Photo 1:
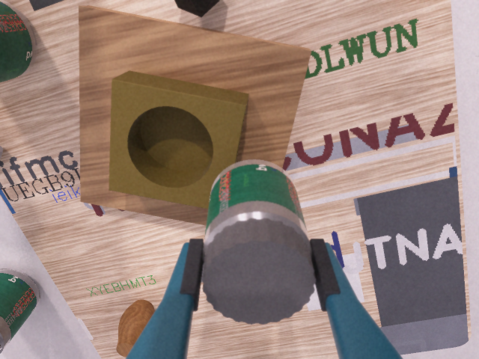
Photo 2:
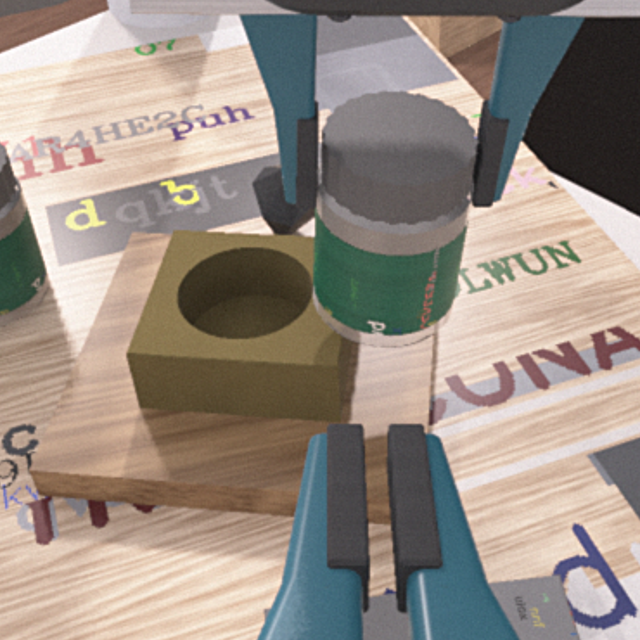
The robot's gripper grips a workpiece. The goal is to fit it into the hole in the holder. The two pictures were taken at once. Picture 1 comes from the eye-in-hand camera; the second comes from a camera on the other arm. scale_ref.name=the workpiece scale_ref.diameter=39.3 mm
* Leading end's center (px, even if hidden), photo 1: (253, 195)
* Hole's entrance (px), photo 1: (170, 149)
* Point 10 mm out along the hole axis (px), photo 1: (164, 156)
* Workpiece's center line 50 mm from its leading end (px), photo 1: (258, 271)
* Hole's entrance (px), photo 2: (245, 290)
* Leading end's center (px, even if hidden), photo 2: (382, 299)
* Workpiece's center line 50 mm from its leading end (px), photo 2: (397, 157)
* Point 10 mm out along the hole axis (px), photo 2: (241, 265)
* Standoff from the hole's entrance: 10.1 mm
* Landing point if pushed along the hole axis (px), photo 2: (382, 324)
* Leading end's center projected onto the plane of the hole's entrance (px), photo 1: (254, 186)

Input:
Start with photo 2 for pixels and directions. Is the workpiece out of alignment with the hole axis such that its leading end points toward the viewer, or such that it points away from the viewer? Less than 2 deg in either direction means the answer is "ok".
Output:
Away

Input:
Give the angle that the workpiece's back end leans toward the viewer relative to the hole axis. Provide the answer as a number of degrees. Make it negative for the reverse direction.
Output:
4

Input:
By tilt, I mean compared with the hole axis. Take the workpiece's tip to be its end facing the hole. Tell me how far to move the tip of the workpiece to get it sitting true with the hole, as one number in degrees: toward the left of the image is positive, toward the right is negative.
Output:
-4°

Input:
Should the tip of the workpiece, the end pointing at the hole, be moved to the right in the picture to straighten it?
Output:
Yes

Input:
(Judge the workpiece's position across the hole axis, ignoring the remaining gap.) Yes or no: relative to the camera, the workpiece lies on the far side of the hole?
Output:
No

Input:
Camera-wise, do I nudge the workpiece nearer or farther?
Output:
farther

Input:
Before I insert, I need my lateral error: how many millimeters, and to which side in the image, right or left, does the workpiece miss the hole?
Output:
39.6 mm, right

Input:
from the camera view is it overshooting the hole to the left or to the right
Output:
to the right

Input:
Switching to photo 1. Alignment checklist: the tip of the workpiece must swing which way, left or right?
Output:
right

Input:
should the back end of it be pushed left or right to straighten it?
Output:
left
